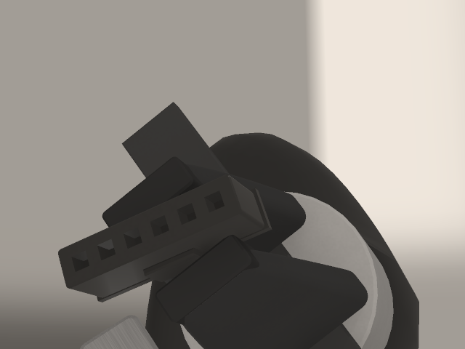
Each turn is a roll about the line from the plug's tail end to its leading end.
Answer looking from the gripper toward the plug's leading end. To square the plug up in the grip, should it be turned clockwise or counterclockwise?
Clockwise

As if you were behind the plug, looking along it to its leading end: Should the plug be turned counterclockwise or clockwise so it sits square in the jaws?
Clockwise
